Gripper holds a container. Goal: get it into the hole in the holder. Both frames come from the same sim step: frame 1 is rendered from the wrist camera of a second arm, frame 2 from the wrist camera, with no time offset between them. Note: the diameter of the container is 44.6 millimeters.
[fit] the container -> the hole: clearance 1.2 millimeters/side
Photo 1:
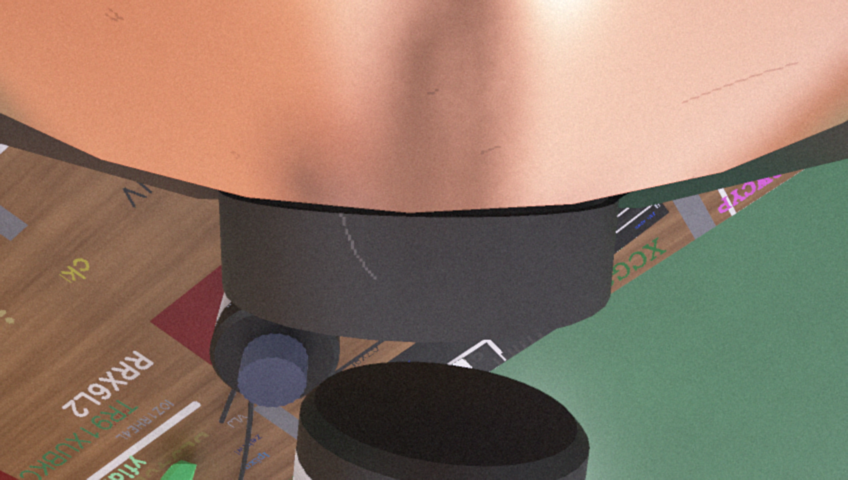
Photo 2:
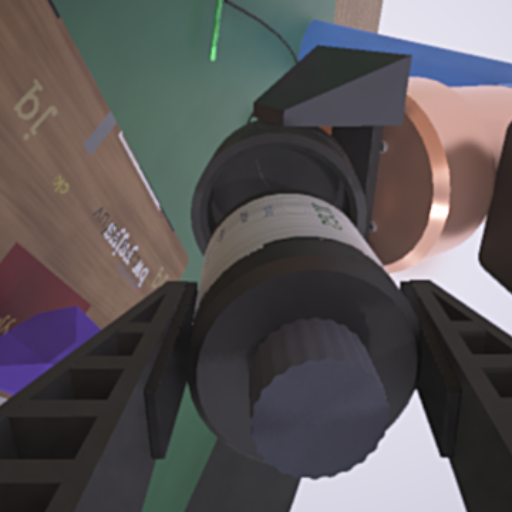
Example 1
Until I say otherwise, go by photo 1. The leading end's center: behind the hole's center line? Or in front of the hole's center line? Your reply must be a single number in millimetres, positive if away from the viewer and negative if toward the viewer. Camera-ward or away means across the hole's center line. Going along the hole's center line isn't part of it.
-2.0
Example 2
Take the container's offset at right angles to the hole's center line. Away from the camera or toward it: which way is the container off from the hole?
toward
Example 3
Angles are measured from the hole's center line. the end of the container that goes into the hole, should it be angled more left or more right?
left
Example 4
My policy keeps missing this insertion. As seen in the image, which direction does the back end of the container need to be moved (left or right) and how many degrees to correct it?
Right, 5 degrees
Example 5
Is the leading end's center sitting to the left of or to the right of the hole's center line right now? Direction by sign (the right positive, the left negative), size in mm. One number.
+4.9
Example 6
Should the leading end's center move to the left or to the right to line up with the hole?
left
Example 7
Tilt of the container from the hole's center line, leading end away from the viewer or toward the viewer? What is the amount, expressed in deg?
away, 6 degrees
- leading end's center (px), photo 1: (444, 402)
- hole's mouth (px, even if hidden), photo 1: (417, 274)
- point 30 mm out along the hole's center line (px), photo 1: (413, 451)
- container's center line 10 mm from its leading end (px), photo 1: (438, 463)
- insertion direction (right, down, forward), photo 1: [0.02, -0.98, -0.19]
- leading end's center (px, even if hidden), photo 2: (283, 262)
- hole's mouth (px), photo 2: (278, 219)
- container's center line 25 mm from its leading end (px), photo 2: (293, 305)
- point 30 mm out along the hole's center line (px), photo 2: (276, 263)
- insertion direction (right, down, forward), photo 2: [0.00, -0.30, 0.95]
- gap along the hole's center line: 20.1 mm
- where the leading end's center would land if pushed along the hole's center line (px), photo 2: (284, 233)
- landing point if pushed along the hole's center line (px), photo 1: (448, 278)
